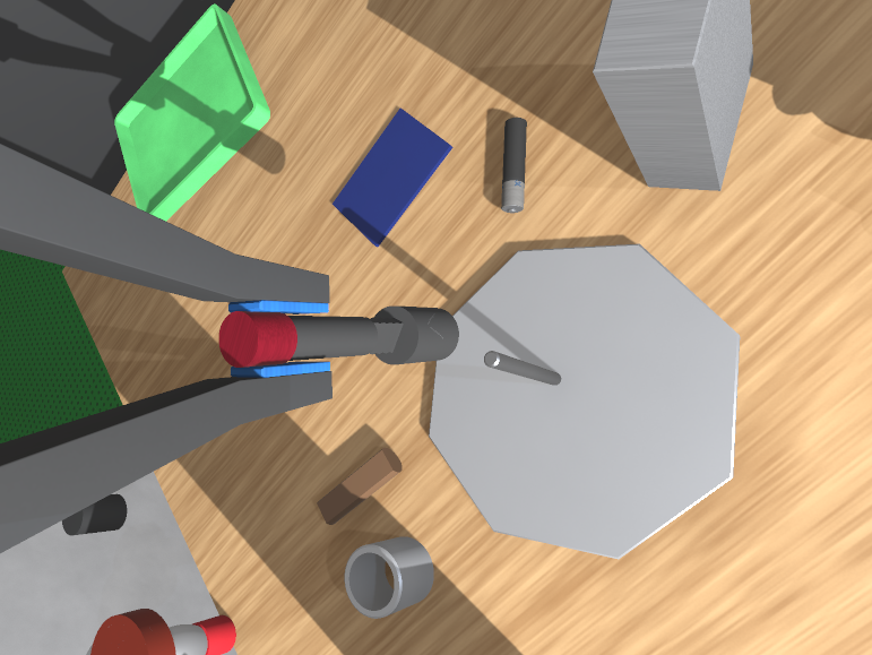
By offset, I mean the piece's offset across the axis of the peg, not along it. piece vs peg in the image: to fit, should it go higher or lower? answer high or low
low

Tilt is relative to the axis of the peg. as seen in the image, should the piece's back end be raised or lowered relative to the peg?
it should be raised.

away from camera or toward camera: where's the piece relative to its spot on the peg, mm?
away from camera, 9.3 mm

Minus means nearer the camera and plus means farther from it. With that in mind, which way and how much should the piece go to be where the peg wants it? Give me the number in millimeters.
-9.3 mm

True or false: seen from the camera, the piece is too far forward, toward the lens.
False
